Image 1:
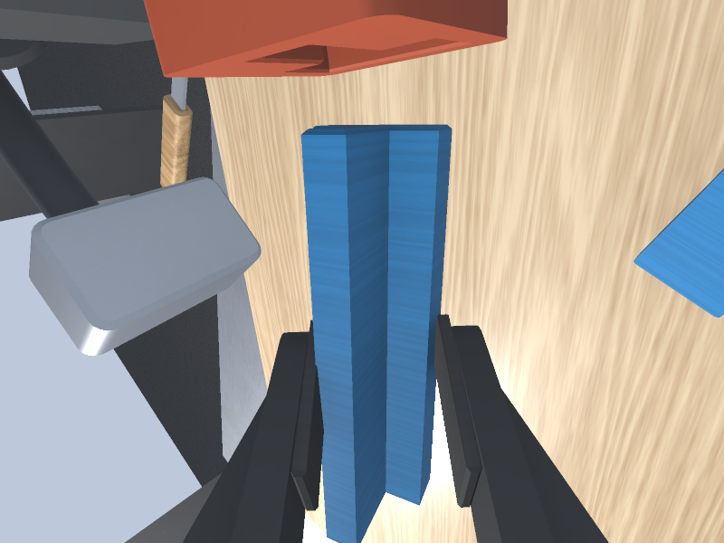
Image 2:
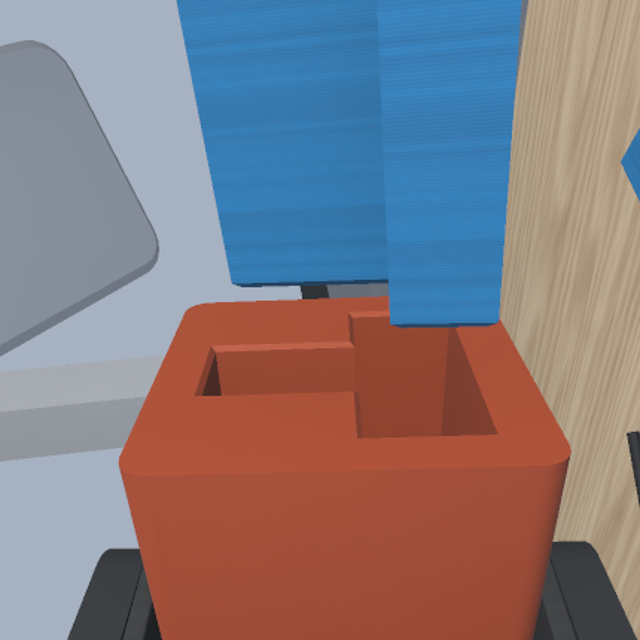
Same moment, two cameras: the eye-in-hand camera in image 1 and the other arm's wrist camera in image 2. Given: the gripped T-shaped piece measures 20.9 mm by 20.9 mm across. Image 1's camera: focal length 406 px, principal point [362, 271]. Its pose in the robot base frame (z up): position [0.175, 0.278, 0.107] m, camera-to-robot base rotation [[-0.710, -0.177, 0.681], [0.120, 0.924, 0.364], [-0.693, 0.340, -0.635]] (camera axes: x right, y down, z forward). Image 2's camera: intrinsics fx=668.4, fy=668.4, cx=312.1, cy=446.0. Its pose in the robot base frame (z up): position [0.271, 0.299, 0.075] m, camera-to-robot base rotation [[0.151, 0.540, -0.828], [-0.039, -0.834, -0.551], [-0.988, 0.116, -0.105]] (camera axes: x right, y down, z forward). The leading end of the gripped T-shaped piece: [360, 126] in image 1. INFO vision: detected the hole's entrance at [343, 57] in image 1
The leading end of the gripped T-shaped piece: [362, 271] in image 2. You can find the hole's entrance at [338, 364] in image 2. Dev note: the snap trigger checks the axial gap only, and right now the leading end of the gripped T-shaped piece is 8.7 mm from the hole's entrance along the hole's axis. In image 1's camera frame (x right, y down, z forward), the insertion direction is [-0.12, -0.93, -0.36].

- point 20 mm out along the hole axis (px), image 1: [361, 209]
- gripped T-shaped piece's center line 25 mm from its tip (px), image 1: [362, 288]
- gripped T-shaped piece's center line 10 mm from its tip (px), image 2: [354, 144]
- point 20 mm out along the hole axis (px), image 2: [332, 122]
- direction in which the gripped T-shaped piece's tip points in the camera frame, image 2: [0.11, 0.78, 0.61]
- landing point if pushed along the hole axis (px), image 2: [362, 364]
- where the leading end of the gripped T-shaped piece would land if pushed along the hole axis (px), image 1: [353, 57]

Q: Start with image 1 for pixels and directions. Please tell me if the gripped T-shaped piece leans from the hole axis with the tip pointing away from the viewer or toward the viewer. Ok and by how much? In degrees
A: 0°

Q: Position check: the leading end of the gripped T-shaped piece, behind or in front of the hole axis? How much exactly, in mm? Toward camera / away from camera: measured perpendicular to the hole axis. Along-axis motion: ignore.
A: 1.8 mm behind

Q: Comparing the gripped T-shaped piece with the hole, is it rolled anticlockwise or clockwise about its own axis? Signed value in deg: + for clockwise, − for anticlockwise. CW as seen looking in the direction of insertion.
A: 9

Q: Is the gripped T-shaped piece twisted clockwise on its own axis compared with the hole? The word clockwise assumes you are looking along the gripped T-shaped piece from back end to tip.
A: yes

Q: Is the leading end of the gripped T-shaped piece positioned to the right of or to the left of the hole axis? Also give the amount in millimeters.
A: 1.2 mm right

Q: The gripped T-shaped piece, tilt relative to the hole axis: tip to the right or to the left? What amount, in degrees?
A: 6° right

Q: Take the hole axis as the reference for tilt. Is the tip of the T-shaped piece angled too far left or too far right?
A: Too far right
